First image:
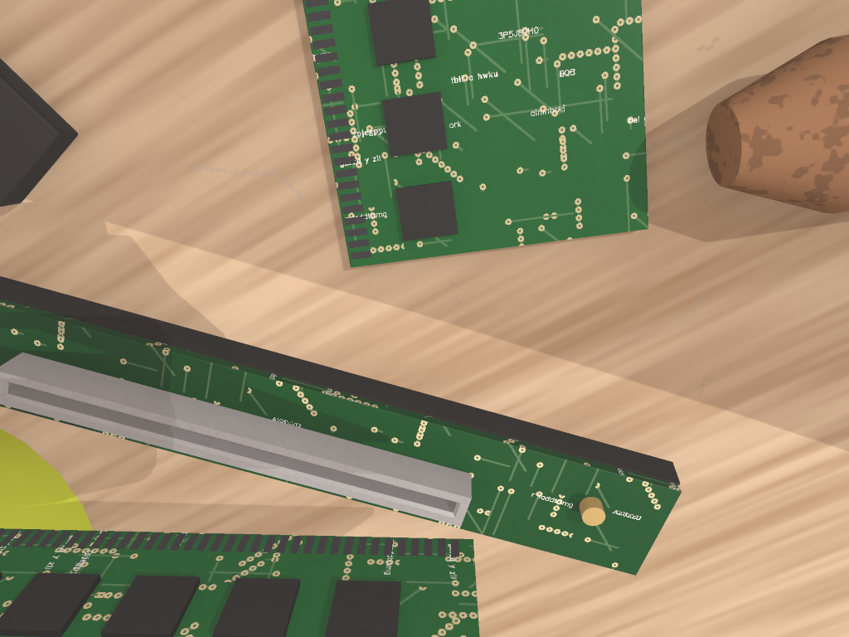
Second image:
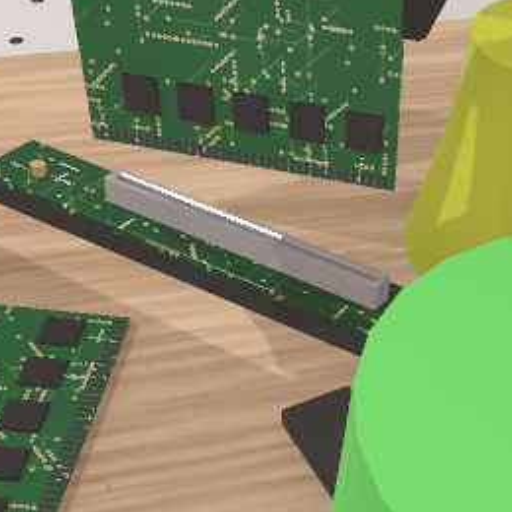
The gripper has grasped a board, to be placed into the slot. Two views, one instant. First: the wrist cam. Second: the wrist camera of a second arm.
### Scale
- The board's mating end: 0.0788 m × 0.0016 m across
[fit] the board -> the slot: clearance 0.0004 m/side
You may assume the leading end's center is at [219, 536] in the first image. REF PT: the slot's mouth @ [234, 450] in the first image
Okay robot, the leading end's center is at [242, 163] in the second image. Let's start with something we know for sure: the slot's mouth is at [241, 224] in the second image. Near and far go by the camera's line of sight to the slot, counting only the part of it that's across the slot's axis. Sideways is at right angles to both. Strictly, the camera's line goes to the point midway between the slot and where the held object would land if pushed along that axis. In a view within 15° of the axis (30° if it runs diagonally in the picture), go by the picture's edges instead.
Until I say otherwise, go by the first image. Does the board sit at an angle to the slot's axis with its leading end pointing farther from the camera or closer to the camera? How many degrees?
2° farther
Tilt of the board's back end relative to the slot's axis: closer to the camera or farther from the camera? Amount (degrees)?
2° closer
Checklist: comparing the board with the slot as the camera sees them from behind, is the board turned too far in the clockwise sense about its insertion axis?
No
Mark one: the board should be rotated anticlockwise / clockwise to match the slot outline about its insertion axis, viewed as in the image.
clockwise
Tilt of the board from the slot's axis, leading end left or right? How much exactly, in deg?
1° left
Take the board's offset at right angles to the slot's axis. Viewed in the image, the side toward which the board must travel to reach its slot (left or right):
Left
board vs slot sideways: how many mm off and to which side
4.8 mm, right
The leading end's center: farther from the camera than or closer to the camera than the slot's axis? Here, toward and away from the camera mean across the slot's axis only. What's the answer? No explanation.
Farther
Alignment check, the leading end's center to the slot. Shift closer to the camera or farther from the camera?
Closer
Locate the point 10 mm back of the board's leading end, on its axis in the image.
[194, 586]
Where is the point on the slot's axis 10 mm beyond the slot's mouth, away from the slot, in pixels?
[211, 487]
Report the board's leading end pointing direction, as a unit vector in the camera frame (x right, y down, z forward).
[0.03, -0.35, 0.93]
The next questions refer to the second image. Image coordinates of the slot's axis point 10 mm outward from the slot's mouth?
[241, 190]
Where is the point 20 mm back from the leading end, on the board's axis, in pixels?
[238, 87]
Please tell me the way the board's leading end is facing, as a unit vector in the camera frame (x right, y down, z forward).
[-0.06, 0.70, 0.71]
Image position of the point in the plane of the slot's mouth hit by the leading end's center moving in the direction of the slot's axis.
[242, 211]
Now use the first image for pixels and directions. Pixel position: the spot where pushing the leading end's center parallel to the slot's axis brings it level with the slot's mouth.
[248, 480]
